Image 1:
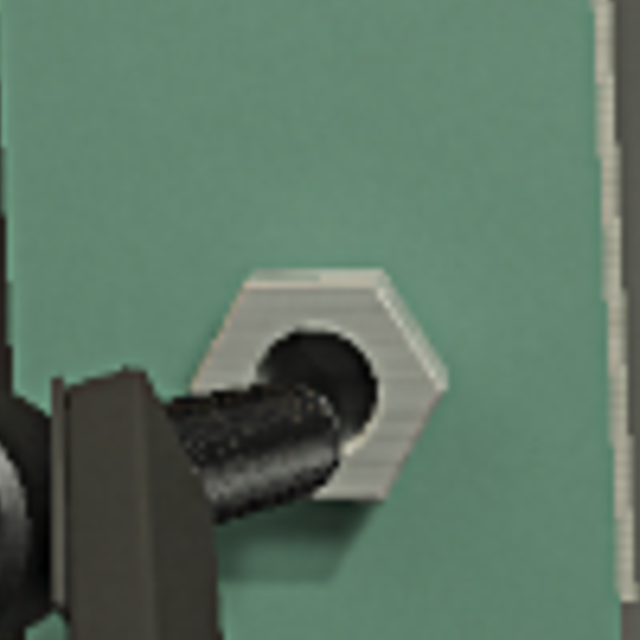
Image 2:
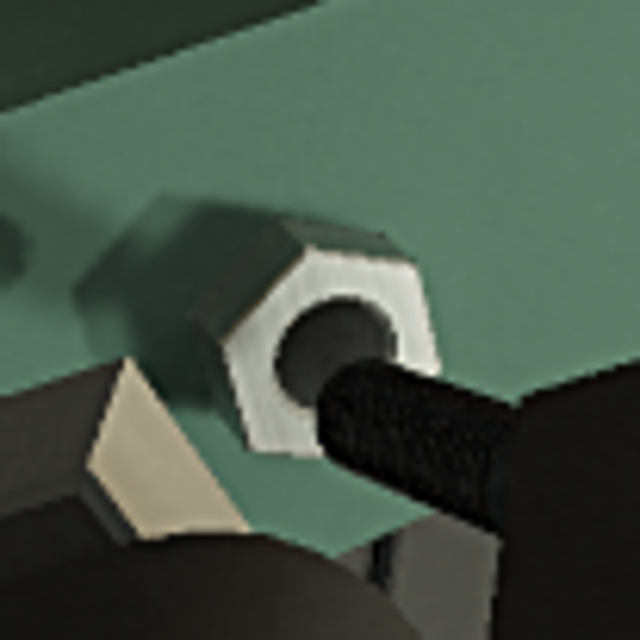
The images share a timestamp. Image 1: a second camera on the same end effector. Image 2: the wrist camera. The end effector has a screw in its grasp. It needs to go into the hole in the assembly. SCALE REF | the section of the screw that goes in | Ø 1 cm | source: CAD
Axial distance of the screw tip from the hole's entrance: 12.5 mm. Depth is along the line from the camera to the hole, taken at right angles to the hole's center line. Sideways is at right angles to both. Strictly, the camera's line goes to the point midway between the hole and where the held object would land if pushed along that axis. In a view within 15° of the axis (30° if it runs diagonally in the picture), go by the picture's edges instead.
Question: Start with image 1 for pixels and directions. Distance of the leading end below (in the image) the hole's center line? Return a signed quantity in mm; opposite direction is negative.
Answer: 2.1
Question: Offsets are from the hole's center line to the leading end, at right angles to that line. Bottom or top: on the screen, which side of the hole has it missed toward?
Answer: bottom
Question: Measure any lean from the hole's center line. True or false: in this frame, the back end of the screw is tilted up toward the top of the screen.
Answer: True
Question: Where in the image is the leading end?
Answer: (288, 439)
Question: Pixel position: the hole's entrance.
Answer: (314, 391)
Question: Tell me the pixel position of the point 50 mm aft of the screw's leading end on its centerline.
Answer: (20, 501)
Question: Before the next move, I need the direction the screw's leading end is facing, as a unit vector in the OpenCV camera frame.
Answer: [0.48, 0.06, 0.88]
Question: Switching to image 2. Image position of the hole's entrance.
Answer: (334, 358)
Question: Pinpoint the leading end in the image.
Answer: (363, 414)
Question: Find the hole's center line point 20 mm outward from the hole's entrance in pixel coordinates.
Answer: (421, 451)
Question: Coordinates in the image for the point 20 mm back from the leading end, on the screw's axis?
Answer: (467, 455)
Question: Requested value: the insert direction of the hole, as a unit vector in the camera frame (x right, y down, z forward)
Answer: [-0.48, -0.29, 0.83]
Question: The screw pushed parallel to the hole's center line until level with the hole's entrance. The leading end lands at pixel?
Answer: (311, 357)
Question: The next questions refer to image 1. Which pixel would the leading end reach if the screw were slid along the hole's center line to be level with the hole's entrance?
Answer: (304, 413)
